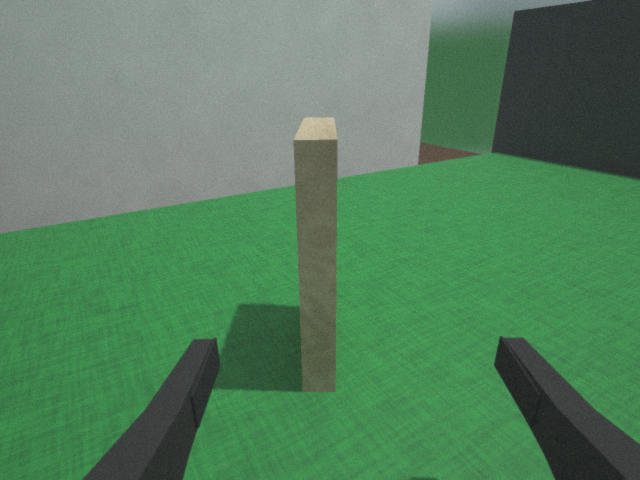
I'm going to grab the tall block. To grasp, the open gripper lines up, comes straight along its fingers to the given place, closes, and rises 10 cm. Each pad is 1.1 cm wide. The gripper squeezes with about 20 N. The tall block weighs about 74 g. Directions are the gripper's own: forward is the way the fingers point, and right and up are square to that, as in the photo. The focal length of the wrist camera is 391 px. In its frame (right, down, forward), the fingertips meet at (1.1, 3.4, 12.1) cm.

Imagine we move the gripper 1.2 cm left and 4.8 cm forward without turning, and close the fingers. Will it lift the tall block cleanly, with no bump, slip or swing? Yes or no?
Yes

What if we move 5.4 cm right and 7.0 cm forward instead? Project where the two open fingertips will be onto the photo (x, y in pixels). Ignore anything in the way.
(368, 253) and (550, 252)

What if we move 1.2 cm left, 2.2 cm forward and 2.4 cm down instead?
(207, 364) and (429, 363)

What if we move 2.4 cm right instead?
(295, 351) and (573, 350)

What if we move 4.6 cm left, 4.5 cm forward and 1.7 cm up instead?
(127, 243) and (342, 242)

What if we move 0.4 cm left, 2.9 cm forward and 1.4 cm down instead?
(229, 331) and (449, 330)

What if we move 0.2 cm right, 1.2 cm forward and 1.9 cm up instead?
(227, 279) and (496, 277)

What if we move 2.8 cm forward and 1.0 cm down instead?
(240, 323) and (463, 322)
